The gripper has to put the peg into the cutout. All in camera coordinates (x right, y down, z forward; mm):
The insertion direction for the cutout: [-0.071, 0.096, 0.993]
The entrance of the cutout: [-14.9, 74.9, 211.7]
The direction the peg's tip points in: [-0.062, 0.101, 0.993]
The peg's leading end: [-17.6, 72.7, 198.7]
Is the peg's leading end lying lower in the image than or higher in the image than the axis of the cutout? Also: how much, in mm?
1 mm higher
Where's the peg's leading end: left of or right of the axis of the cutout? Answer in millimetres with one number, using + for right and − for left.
-4
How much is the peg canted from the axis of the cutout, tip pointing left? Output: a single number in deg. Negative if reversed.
-0.5
